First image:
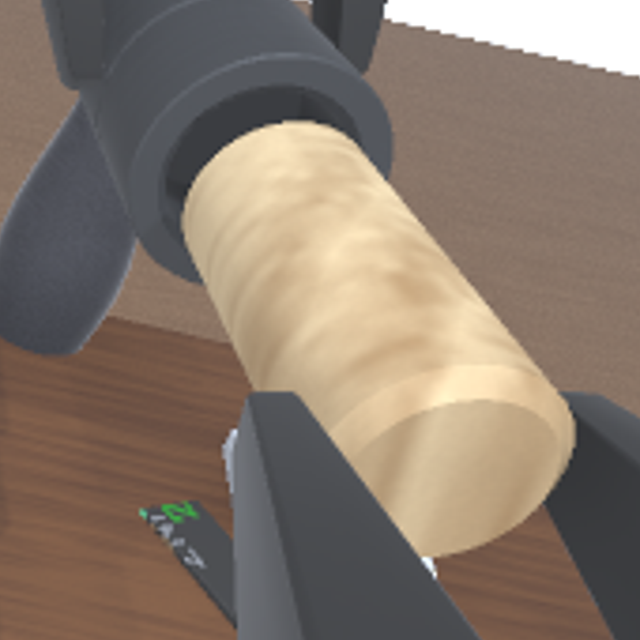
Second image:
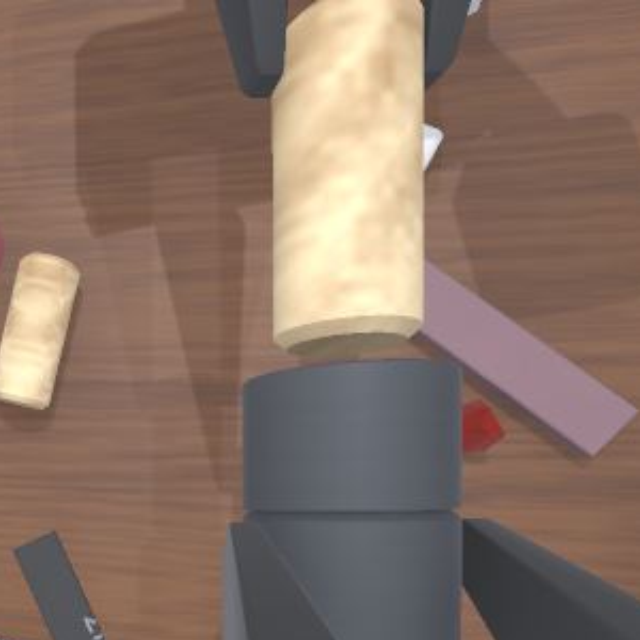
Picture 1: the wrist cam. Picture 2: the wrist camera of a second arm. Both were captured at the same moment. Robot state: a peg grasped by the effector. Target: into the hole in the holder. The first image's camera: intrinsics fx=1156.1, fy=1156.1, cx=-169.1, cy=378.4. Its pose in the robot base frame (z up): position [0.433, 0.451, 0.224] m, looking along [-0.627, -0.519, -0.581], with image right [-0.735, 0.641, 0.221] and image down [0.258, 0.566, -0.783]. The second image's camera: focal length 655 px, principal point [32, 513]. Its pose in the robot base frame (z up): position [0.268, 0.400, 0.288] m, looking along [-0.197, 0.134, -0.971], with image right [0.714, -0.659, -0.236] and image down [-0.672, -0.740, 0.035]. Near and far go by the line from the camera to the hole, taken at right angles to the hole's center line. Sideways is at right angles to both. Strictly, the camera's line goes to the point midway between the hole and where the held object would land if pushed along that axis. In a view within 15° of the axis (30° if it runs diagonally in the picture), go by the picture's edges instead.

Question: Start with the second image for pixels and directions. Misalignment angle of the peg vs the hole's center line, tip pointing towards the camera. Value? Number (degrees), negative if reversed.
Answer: 0
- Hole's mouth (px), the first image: [259, 180]
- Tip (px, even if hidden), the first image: [271, 200]
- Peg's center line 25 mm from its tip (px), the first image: [343, 315]
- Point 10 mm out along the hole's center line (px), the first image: [283, 219]
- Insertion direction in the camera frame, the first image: [0.01, -0.59, 0.80]
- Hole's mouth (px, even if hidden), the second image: [344, 378]
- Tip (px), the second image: [344, 345]
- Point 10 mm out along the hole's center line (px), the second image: [344, 316]
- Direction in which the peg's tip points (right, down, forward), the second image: [0.01, 1.00, 0.03]
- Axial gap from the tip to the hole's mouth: 5.3 mm
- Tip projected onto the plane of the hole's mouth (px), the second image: [344, 378]
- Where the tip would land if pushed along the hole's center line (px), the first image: [259, 180]

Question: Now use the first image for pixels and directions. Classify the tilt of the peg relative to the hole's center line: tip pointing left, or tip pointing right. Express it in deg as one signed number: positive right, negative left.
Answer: 0
